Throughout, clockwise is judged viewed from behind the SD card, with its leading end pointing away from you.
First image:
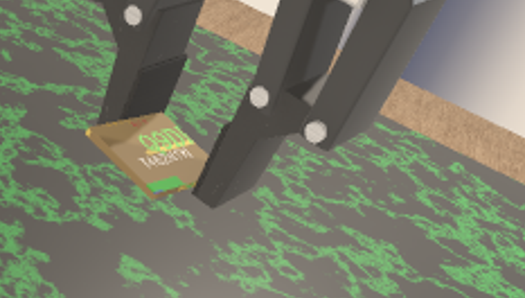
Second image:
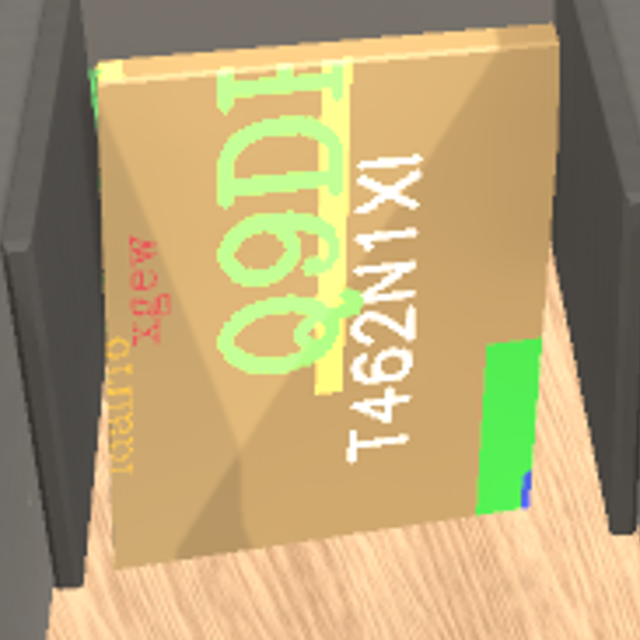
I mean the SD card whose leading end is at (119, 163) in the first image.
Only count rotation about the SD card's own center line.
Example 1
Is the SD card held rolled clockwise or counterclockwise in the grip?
Counterclockwise
